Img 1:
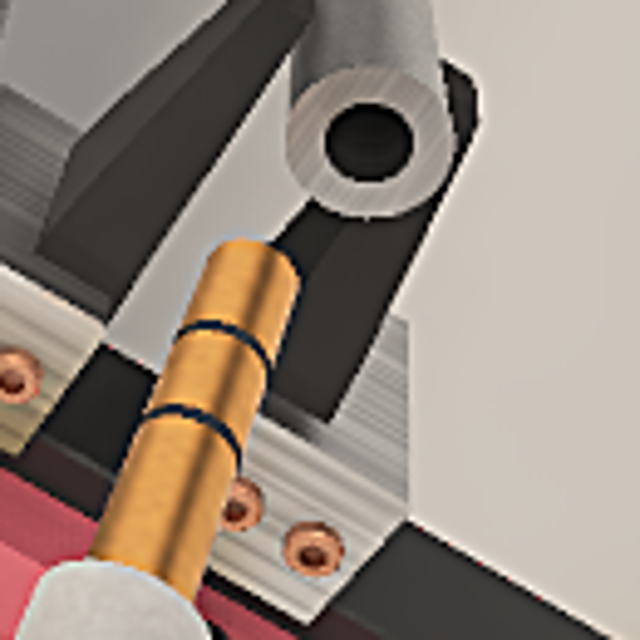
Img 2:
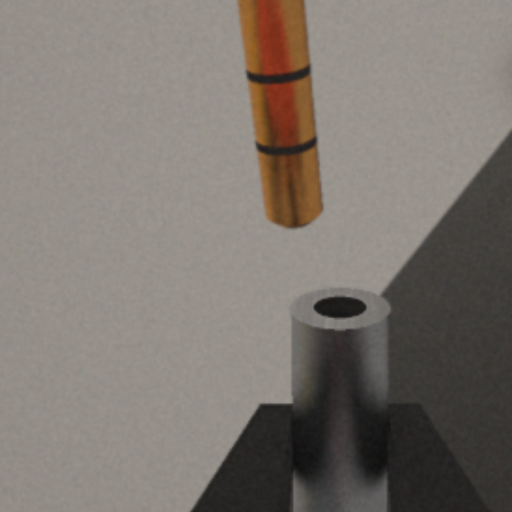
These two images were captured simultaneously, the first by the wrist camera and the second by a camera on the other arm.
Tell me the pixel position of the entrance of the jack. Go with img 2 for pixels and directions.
(340, 307)

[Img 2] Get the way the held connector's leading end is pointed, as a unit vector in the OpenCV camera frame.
[0.07, 0.91, 0.40]

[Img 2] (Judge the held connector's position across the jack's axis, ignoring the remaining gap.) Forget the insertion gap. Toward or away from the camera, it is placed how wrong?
Too much toward the camera

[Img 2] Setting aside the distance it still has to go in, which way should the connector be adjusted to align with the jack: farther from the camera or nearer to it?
Farther

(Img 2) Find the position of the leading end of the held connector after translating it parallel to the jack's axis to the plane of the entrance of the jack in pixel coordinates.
(296, 332)

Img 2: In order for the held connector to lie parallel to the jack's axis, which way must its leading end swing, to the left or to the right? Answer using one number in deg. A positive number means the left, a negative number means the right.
4.3

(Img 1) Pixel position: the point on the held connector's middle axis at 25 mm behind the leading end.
(149, 553)

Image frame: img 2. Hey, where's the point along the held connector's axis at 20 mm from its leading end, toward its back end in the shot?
(275, 39)

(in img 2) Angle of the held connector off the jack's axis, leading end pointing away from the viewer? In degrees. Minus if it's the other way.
15.1

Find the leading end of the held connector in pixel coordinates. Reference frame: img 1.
(254, 267)

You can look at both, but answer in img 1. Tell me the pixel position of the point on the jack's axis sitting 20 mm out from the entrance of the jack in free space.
(376, 281)

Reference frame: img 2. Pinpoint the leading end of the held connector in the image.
(295, 217)

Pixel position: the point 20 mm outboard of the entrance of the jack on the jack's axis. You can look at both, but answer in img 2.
(340, 147)

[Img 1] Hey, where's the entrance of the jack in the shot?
(368, 143)

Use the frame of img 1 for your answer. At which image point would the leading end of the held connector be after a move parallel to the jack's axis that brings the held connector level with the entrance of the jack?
(261, 179)

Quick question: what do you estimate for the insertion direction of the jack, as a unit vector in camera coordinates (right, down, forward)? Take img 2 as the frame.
[0.00, 0.99, 0.15]

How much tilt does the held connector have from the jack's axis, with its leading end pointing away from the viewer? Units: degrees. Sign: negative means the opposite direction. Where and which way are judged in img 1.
-11.0

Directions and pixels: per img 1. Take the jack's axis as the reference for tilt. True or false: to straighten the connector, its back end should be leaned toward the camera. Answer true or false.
true

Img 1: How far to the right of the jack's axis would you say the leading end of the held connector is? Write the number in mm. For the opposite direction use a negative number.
-7.8

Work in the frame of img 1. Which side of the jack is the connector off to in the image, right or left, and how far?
Left, 7.8 mm
